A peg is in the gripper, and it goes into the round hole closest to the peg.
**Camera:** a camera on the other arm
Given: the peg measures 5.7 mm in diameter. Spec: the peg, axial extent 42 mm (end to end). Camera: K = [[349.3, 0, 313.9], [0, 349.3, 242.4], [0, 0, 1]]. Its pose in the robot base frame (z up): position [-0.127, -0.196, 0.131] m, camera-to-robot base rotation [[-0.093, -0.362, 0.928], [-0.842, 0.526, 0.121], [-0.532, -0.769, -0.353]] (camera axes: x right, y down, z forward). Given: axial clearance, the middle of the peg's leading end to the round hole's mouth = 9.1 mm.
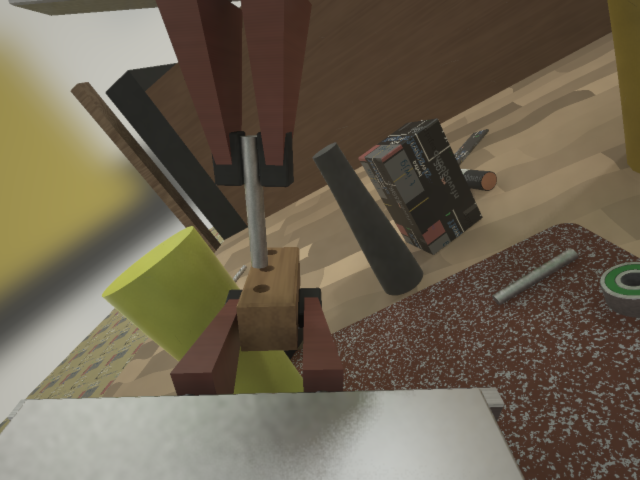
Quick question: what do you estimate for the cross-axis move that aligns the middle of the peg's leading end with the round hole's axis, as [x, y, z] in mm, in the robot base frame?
[-0.1, 0.0, 0.0]
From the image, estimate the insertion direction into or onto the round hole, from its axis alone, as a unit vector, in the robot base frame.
[0.00, 0.52, -0.85]
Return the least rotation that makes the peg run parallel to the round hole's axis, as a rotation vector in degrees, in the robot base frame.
[0, 0, 0]
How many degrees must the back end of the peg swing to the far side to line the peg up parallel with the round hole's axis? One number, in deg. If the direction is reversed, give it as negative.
+0.2
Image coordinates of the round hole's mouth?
(261, 288)
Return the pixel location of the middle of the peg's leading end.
(259, 264)
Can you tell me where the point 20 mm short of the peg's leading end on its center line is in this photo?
(255, 207)
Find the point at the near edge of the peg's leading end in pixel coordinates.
(260, 268)
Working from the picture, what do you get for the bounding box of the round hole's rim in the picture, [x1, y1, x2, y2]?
[253, 284, 270, 292]
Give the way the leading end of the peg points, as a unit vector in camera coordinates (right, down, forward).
[0.01, 0.93, 0.37]
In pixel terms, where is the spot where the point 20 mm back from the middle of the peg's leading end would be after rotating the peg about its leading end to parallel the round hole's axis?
(255, 207)
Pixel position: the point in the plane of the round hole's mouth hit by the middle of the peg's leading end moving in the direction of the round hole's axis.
(261, 288)
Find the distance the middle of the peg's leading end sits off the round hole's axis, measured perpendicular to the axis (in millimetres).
0 mm
